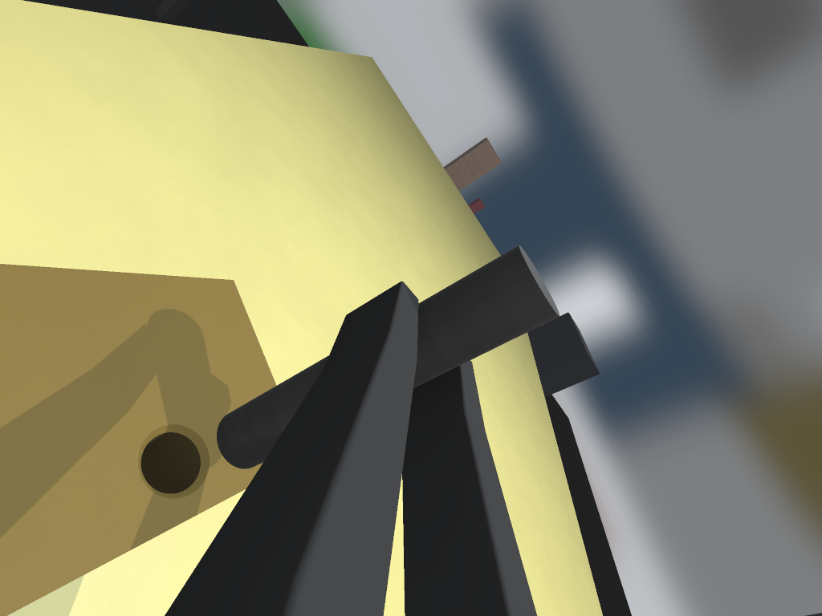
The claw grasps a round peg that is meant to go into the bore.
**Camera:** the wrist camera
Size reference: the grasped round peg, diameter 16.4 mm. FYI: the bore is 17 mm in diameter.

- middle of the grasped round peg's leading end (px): [242, 439]
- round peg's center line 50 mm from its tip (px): [383, 363]
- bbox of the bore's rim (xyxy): [144, 430, 204, 491]
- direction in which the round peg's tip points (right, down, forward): [-0.81, 0.47, 0.36]
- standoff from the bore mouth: 17.4 mm
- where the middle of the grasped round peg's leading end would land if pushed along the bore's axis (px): [203, 460]
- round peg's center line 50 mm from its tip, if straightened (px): [383, 363]
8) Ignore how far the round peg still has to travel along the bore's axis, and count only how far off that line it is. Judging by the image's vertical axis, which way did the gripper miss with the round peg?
Down
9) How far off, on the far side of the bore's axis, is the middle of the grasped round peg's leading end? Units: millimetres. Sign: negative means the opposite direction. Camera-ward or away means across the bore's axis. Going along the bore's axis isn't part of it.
7.3
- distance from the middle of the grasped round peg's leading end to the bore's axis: 8.3 mm
